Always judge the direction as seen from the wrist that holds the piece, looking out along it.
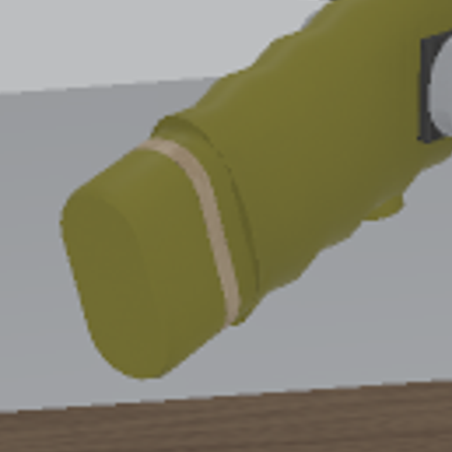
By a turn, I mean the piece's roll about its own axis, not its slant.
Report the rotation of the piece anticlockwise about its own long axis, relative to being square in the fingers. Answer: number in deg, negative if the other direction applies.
-7
